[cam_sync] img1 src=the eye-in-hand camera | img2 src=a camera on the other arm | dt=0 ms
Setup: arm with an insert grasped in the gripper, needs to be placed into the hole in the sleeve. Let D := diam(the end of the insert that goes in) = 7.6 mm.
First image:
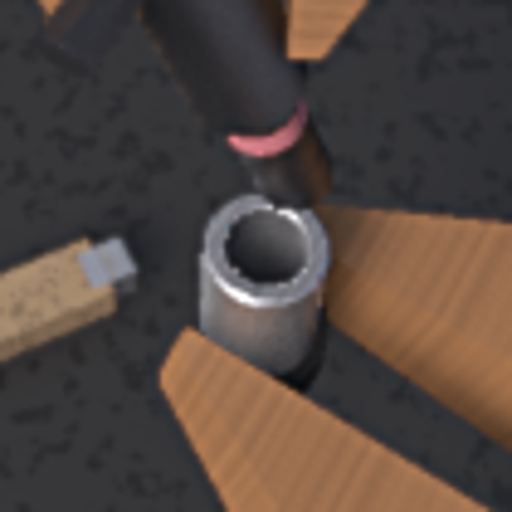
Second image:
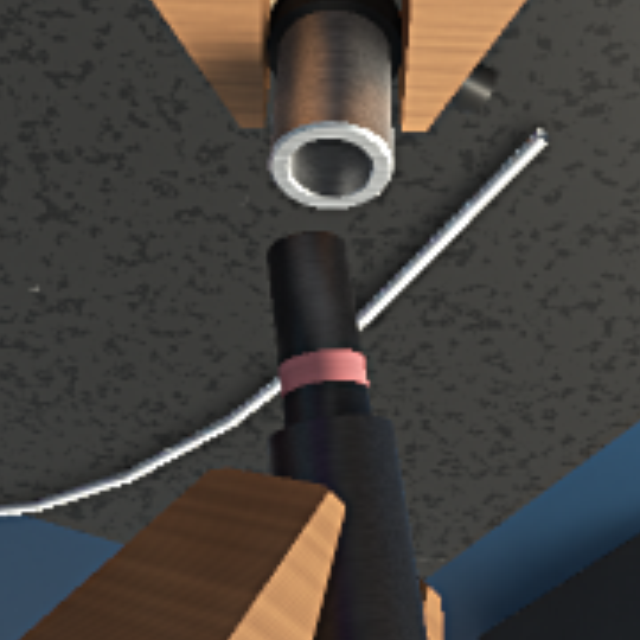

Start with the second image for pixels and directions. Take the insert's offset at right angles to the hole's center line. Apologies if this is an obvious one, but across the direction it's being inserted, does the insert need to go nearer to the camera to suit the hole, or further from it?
further
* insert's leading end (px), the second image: [306, 247]
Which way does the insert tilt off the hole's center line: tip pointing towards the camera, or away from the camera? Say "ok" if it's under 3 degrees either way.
towards
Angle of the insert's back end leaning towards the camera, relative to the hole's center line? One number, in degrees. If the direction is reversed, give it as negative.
-16
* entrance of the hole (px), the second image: [330, 169]
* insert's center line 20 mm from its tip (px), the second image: [333, 463]
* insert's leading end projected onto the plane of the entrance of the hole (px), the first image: [288, 236]
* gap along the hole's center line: 11.7 mm
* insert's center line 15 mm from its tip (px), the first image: [255, 97]
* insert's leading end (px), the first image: [296, 179]
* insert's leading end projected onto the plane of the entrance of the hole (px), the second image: [310, 159]
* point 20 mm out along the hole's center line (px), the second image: [325, 329]
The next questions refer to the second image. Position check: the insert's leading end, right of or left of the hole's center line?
left
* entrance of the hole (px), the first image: [267, 245]
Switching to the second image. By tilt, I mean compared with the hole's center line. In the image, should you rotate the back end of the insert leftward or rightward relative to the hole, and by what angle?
Leftward, 9°
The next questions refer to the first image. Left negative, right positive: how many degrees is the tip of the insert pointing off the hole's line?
18°
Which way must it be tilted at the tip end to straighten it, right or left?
left
